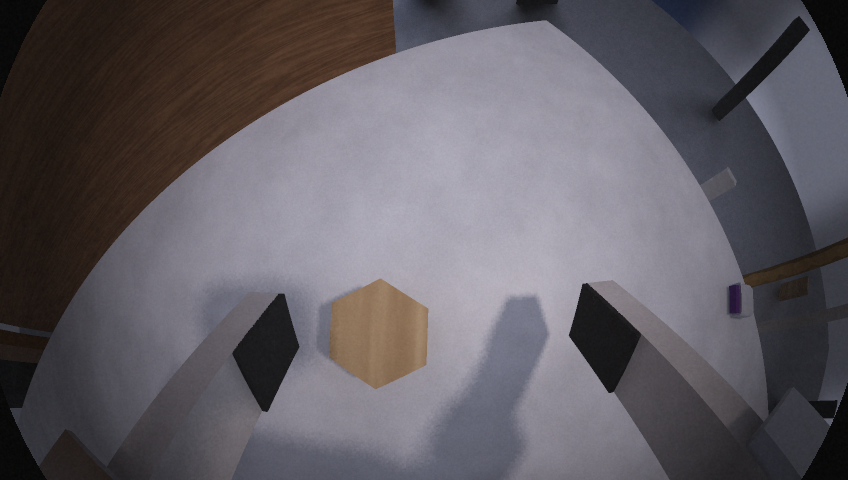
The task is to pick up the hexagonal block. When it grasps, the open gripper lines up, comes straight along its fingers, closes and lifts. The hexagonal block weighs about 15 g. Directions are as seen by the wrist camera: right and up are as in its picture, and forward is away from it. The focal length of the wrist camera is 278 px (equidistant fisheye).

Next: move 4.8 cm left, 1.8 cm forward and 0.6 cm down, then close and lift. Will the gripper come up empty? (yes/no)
no

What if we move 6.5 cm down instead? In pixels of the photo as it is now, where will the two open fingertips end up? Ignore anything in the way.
(317, 461) and (549, 449)

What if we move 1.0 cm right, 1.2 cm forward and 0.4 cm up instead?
(329, 303) and (581, 292)

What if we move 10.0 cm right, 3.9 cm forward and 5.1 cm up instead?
(541, 190) and (669, 198)
